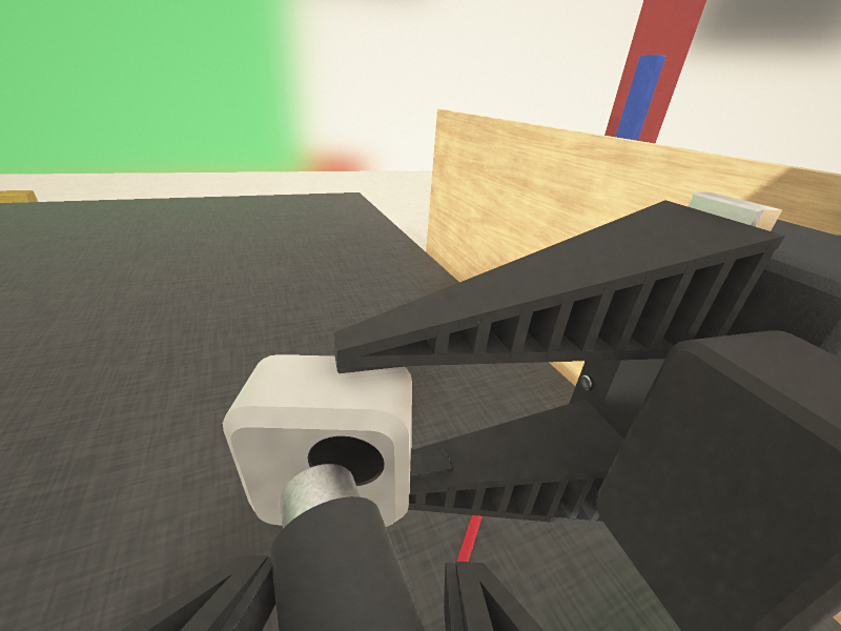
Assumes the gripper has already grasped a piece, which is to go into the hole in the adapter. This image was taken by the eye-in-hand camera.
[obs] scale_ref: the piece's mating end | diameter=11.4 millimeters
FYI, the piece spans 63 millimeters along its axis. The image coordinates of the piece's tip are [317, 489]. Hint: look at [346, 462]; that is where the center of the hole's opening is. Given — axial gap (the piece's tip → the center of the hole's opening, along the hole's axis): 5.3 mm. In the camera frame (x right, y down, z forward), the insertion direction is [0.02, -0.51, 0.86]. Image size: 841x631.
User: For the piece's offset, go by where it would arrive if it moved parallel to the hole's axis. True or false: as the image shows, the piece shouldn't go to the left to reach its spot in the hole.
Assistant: True
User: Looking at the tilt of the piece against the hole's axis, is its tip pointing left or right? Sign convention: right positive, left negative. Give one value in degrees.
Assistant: -25
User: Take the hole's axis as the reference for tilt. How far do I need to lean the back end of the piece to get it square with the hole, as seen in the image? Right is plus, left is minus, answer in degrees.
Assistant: -25°
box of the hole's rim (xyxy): [309, 437, 382, 485]
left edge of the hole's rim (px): [310, 455]
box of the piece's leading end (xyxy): [280, 463, 350, 513]
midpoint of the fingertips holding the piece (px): [361, 581]
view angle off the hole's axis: 53°
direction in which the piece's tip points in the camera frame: [-0.42, -0.48, 0.77]
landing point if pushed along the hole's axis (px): [324, 460]
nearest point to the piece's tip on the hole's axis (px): [339, 491]
